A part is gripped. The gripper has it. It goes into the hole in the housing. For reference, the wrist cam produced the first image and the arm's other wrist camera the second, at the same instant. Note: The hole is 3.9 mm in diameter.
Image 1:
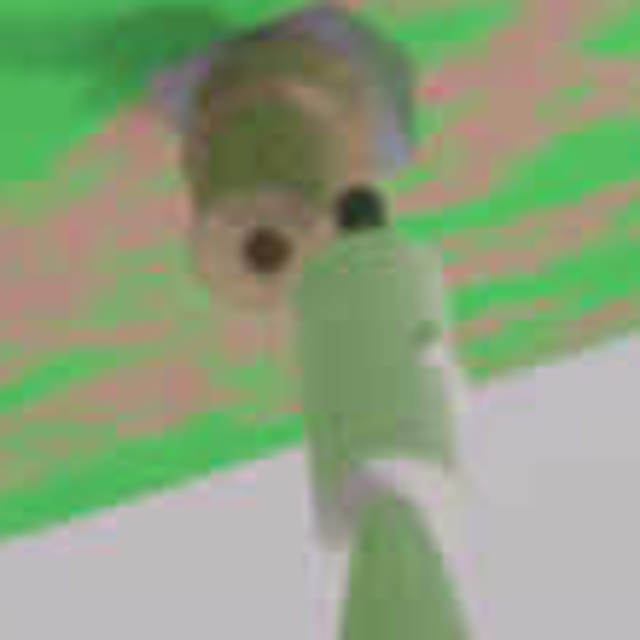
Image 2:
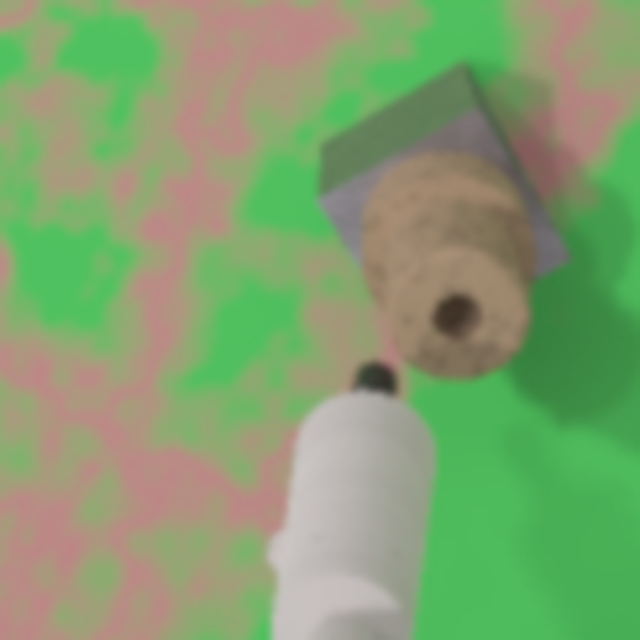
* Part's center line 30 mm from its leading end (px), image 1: [391, 514]
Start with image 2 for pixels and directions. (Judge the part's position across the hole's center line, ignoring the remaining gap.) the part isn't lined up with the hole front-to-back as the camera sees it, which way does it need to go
forward, toward the camera
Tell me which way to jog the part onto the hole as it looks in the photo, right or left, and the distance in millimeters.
Right, 7 millimeters
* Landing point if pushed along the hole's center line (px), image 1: [359, 201]
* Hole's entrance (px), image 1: [264, 252]
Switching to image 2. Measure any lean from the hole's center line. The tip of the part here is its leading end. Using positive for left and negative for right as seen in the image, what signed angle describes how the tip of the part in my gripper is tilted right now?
-5°
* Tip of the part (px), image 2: [376, 379]
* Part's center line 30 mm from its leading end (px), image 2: [341, 632]
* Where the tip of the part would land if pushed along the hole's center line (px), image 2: [376, 377]
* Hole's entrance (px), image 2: [458, 318]
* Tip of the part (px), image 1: [359, 204]
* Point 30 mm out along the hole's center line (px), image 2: [492, 541]
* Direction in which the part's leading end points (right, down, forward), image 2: [0.10, -0.25, 0.96]
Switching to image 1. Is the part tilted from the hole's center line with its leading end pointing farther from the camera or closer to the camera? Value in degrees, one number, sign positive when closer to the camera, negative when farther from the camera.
-1
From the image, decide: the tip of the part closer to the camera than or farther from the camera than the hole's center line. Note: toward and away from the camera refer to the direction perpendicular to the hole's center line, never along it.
Closer
